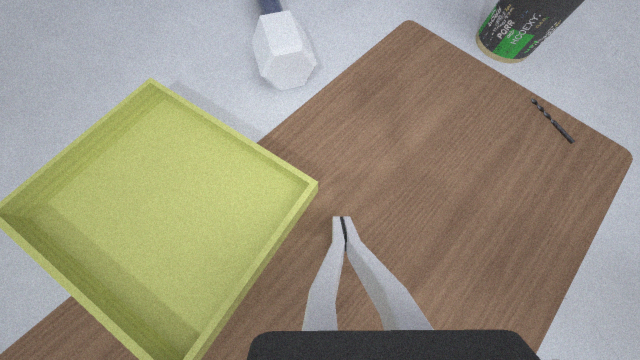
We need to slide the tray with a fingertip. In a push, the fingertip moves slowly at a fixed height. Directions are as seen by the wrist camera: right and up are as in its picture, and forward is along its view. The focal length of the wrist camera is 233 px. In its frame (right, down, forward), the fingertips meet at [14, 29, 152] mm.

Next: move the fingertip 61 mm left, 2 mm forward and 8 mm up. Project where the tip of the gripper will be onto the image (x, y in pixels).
[247, 212]

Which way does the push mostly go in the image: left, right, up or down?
left

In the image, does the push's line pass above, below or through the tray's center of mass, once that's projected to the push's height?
Through it

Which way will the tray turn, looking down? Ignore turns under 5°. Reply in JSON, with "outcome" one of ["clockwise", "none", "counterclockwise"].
{"outcome": "none"}

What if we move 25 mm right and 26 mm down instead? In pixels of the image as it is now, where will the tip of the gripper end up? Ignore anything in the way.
[379, 265]

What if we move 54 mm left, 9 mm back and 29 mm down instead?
[253, 275]
